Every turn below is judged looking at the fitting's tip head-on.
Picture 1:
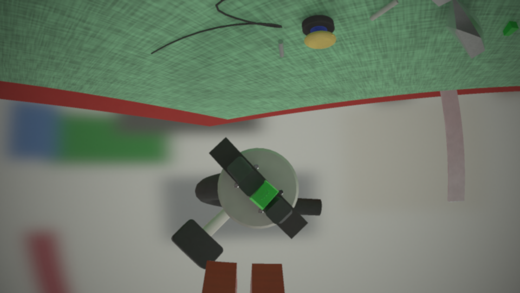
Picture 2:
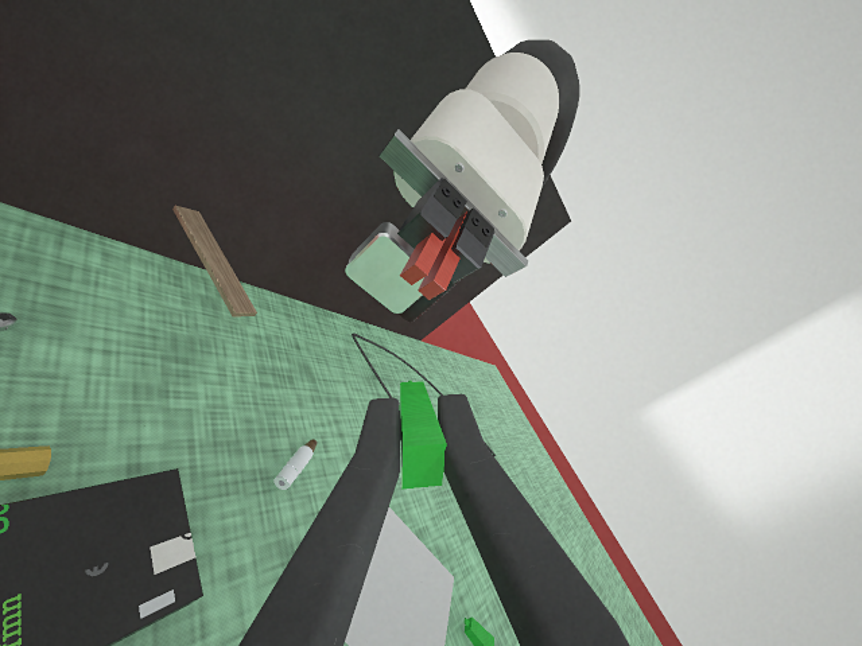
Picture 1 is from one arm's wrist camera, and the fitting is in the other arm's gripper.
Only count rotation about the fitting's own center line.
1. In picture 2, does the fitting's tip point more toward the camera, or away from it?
Away

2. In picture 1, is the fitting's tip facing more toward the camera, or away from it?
Toward
